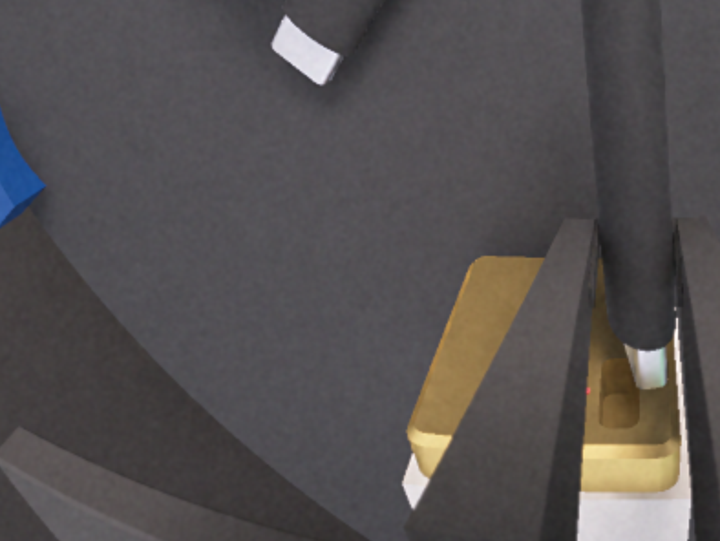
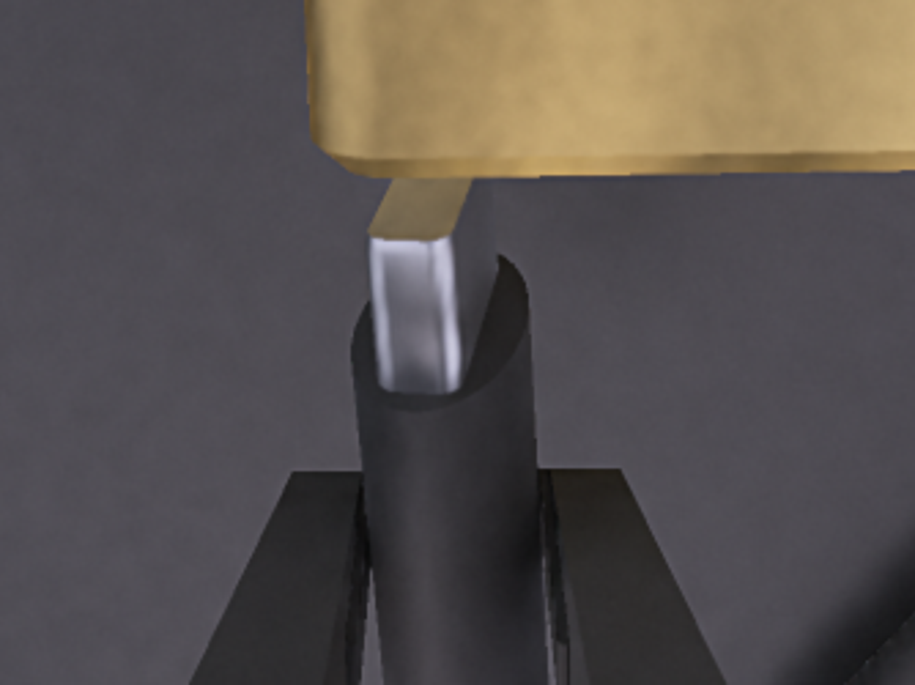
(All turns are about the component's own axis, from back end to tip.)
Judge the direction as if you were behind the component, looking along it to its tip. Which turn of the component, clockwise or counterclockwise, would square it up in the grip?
clockwise
